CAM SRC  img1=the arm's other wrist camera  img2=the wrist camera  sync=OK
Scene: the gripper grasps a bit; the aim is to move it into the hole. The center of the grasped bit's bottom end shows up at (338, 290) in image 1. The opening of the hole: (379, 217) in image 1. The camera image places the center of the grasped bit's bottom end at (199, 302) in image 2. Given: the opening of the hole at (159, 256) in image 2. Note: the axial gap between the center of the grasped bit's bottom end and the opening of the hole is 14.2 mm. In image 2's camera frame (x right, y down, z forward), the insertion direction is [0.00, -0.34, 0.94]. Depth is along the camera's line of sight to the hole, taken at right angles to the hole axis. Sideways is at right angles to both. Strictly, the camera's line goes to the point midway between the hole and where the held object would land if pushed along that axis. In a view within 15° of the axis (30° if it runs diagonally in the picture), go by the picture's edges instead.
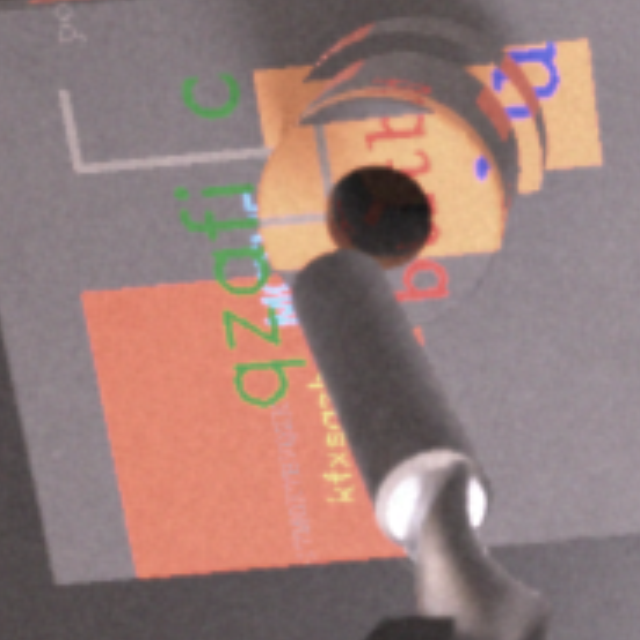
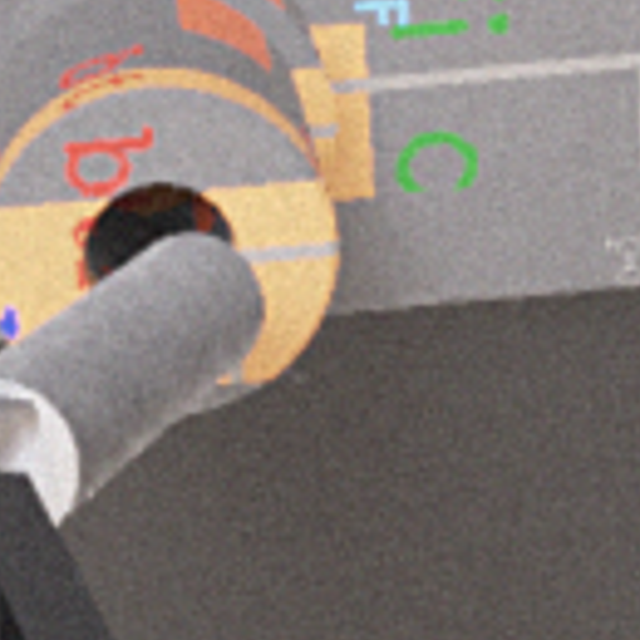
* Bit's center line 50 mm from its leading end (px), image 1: (479, 602)
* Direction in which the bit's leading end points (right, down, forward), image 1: [-0.32, -0.46, 0.83]
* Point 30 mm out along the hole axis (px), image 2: (185, 459)
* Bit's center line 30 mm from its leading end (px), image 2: (37, 429)
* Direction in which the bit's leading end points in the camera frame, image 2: [0.32, -0.17, 0.93]
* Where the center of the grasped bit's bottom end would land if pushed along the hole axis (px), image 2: (186, 215)
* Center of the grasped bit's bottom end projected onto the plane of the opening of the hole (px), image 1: (363, 246)

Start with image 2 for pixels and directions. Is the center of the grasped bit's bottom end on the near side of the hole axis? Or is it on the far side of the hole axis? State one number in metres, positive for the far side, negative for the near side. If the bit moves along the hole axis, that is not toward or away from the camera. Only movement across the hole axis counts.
-0.0024

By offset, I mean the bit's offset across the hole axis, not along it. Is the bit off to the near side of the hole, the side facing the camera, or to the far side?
near

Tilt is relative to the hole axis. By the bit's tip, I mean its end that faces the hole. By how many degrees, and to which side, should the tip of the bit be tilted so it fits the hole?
17° to the left

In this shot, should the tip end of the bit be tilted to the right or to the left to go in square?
It should be tilted to the left.

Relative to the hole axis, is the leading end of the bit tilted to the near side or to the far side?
Far side

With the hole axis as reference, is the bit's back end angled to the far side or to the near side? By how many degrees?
Near side, 12°

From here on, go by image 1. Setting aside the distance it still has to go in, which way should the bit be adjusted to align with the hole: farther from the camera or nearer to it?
Nearer
